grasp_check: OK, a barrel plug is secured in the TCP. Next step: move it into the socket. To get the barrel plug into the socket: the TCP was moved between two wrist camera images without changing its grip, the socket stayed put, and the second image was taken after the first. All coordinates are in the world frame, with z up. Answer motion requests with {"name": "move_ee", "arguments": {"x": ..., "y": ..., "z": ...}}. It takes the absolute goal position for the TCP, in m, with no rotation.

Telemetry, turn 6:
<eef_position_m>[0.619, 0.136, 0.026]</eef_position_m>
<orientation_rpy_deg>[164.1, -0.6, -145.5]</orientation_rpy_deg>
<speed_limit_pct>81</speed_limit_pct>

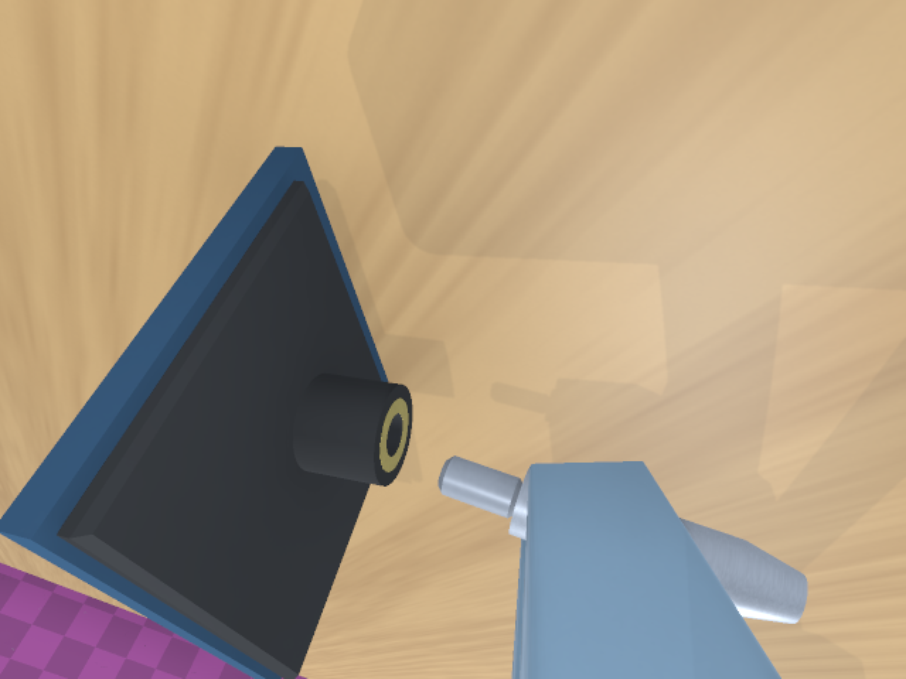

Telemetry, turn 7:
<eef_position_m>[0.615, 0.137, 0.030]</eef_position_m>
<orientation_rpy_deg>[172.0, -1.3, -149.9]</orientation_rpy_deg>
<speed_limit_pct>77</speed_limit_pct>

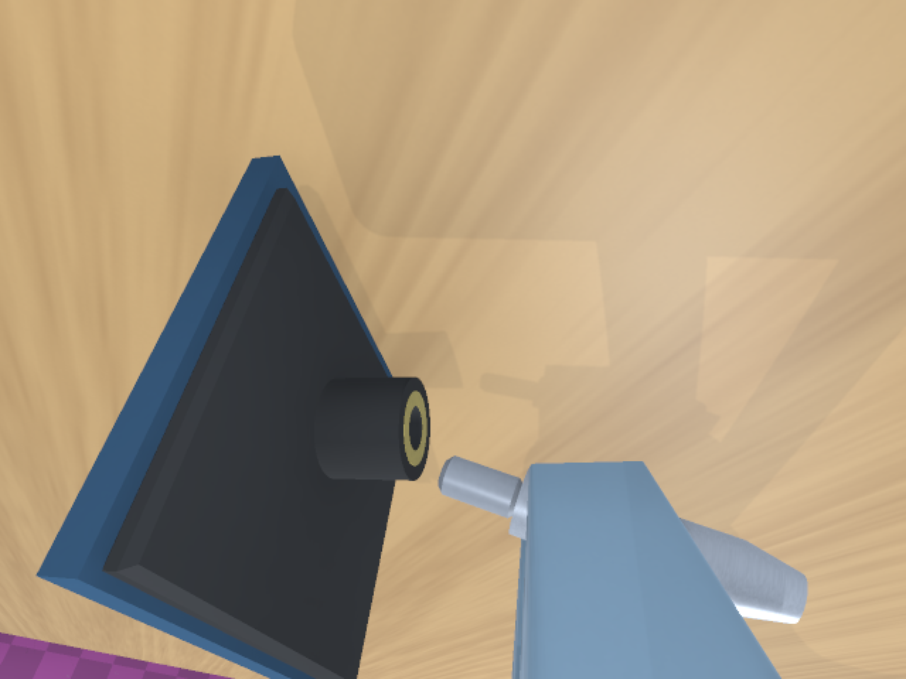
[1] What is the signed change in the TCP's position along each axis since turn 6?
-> [-0.004, 0.001, 0.004]
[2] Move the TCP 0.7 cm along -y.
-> {"name": "move_ee", "arguments": {"x": 0.615, "y": 0.130, "z": 0.030}}
